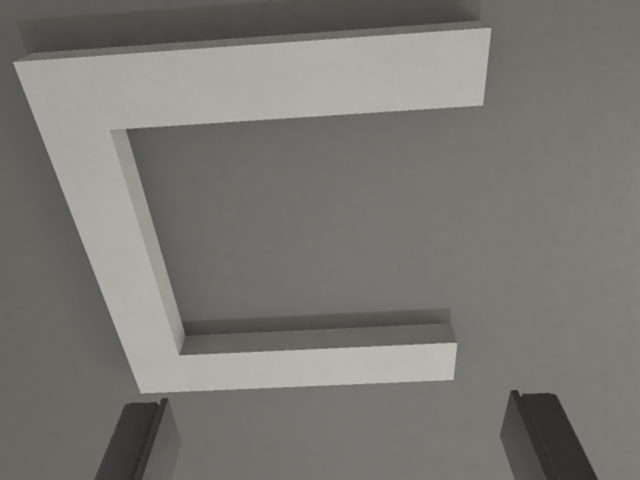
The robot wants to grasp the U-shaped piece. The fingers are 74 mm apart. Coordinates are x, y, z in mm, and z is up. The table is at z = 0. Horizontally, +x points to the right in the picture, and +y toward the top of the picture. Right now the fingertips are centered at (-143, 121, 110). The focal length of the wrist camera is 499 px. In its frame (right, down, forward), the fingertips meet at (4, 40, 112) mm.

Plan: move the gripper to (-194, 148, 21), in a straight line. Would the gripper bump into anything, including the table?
No.

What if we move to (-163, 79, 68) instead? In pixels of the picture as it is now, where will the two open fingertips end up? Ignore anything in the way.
(169, 394) and (384, 389)

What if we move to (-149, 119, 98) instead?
(165, 383) and (464, 376)

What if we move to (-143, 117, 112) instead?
(176, 438) and (503, 431)

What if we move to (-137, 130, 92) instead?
(214, 335) and (514, 327)
